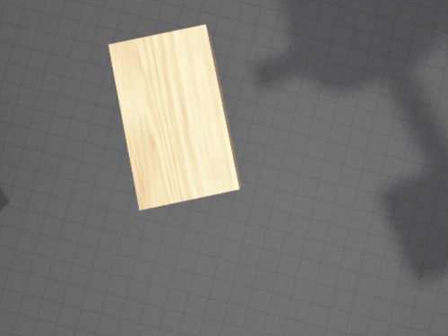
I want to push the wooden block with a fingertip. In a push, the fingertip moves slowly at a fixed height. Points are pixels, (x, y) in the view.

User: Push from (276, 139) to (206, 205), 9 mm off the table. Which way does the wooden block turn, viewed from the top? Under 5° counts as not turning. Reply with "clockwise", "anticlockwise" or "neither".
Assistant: clockwise
